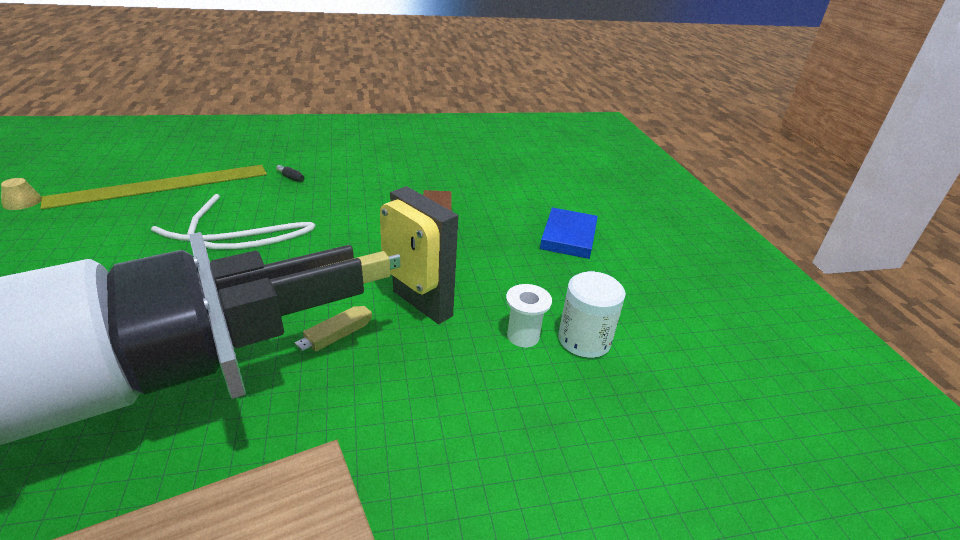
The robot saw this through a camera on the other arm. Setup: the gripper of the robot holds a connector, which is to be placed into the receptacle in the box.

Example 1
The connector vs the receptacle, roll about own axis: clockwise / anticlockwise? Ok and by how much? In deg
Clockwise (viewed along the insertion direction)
Unclear from this view: somewhere between 15° clockwise and 15° anticlockwise. A closer look or another angle would help.

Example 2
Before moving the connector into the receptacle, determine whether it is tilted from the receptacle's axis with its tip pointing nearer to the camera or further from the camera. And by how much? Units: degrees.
nearer, 14°

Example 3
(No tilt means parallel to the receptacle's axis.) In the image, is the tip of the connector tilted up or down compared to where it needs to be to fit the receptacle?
down

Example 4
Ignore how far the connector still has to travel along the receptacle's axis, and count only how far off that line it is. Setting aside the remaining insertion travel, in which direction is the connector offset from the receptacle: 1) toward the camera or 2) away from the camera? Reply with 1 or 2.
1

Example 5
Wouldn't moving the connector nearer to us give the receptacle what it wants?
No

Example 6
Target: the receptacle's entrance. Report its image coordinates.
[413, 243]

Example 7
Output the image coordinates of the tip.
[399, 260]

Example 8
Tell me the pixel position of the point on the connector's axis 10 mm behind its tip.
[382, 265]

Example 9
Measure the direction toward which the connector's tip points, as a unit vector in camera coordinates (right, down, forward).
[0.87, -0.25, 0.42]

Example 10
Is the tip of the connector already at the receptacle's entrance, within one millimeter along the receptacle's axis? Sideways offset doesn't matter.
no

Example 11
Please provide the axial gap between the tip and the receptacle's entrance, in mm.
15.5 mm

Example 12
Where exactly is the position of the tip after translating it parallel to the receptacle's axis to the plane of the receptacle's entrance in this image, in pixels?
[421, 250]

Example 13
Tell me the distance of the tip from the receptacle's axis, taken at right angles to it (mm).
7.4 mm
